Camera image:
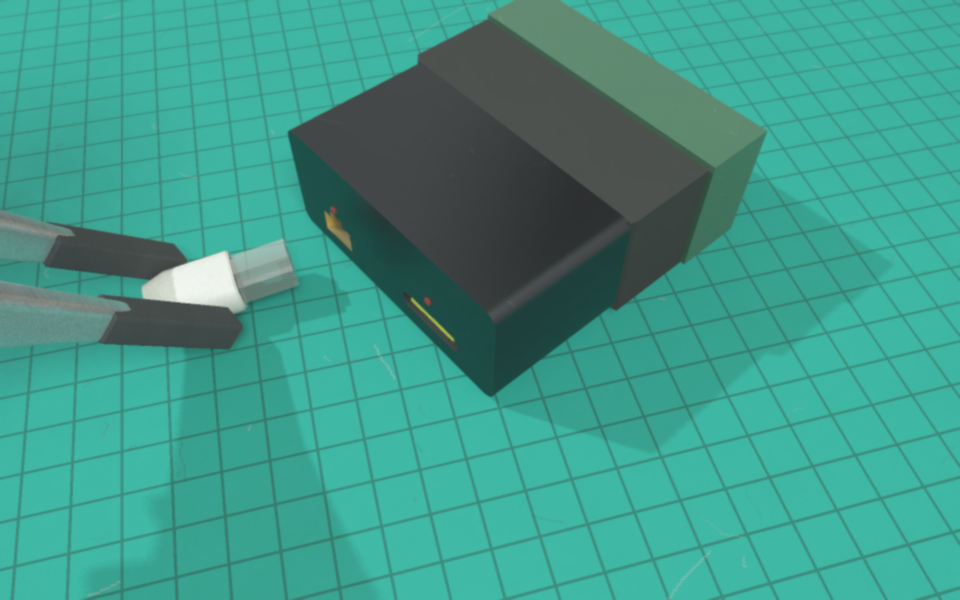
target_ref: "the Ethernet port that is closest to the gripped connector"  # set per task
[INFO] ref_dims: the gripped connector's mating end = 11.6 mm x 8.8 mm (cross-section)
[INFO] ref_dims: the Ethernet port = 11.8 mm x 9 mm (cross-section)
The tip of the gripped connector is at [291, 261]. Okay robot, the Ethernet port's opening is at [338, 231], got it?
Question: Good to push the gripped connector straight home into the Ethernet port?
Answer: No. Swing the gripped connector's rear end 12° toward the bottom of the picture and 17° nearer to the camera, pivoting on its tip. Shift the gripped connector 0.7 mm toward the top of the picture and 0.9 mm nearer to the camera. Then slide it straight in.
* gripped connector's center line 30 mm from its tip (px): [182, 298]
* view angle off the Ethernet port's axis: 72°
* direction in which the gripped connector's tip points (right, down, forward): [0.93, -0.33, 0.15]
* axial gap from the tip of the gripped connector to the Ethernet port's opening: 15.4 mm
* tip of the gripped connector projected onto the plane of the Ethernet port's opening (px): [338, 233]
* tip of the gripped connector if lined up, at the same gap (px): [291, 258]
